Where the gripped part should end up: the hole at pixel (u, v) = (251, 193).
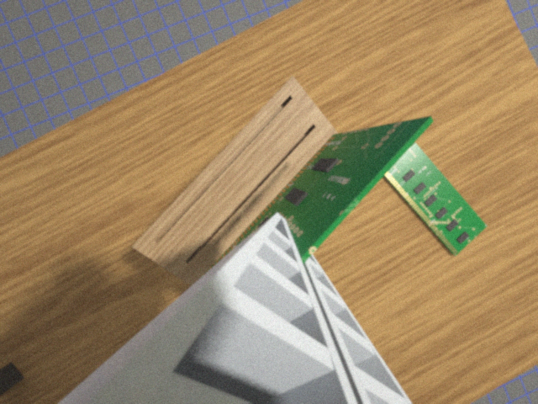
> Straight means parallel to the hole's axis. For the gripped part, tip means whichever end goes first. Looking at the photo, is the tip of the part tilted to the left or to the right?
To the left.

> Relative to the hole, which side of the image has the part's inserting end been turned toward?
Left

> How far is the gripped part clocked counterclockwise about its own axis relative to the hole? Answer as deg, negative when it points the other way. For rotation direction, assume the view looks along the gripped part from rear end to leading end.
0

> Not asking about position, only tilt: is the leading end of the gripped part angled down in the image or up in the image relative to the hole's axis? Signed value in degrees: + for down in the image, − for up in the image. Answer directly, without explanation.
-2

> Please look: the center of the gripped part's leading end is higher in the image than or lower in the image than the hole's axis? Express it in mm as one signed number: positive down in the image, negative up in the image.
+8.2
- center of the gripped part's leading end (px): (255, 221)
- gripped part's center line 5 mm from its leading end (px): (257, 225)
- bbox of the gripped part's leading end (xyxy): [177, 138, 331, 304]
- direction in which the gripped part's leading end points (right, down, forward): [-0.26, -0.22, 0.94]
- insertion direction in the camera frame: [-0.22, -0.19, 0.96]

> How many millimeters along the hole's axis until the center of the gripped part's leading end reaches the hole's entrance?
Hard to tell from nearly end-on: about 17 to 28 mm. A look from the side would help.
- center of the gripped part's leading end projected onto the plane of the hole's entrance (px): (248, 209)
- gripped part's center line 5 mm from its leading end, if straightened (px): (257, 225)
